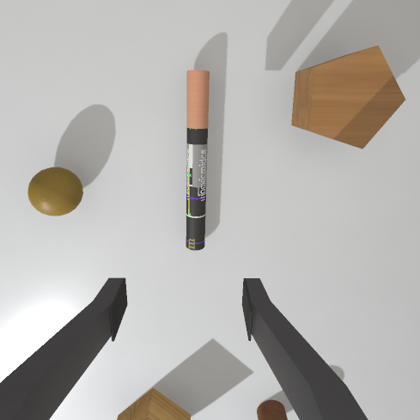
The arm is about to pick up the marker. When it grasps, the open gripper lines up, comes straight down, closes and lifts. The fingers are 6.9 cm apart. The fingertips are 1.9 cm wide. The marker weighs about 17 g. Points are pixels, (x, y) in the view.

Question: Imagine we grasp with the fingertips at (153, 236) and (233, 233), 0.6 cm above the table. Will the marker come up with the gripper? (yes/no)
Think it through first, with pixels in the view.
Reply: Way in: clear.
The fingers overlap it by 1.0 cm from their tips.
Width at the pads: 1.7 cm
Once gripped, the pads press on it head-on.
Weight: about 17 g
Center of mass: (196, 165), 6.0 cm horizontally from the middle of where it's gripped
The pads can hold that.
Answer: yes
